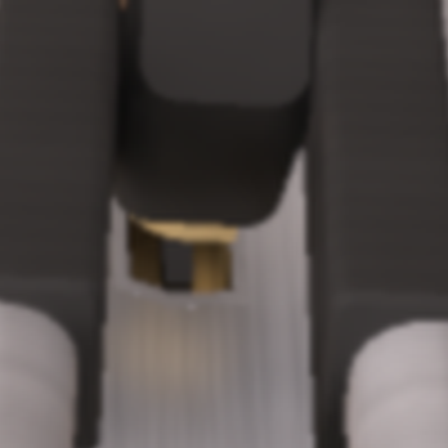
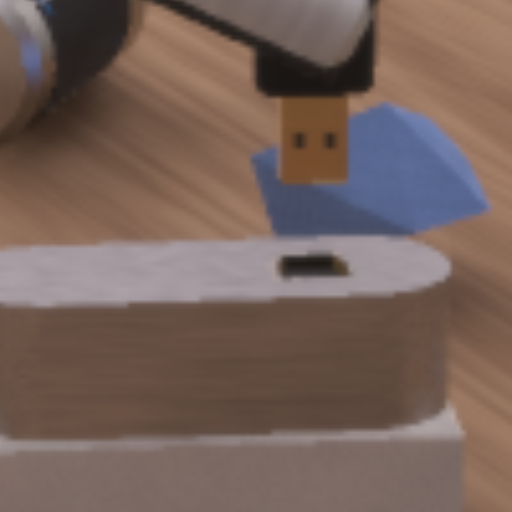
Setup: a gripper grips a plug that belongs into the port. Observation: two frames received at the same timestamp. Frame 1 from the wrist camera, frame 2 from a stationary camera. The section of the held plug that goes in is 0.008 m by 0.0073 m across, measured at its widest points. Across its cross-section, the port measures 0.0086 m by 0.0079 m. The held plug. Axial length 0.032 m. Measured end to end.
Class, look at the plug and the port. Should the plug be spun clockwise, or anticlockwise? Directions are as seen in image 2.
anticlockwise
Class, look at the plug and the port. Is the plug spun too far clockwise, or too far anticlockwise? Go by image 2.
clockwise
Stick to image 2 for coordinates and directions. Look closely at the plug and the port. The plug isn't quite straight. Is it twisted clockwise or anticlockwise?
clockwise
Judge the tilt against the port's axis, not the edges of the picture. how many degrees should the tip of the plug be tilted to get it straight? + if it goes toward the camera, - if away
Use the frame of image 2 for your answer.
+3°
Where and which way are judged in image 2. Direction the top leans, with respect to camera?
Toward the camera.
